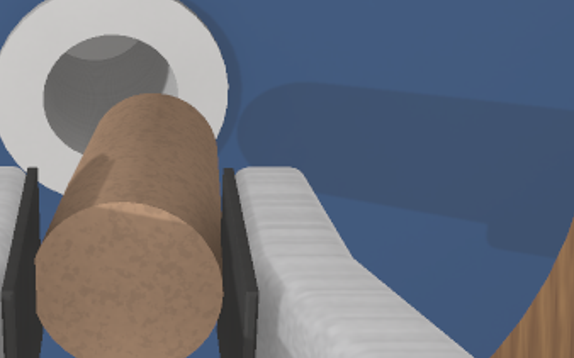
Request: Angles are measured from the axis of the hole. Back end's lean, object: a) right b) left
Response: b
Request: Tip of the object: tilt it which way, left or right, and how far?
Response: 9° to the left
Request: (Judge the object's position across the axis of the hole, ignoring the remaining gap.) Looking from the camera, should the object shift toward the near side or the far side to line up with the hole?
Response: Near side
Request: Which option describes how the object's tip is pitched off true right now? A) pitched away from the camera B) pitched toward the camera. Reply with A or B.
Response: A
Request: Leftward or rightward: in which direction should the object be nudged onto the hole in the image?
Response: Leftward
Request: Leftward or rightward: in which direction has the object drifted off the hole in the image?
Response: Rightward
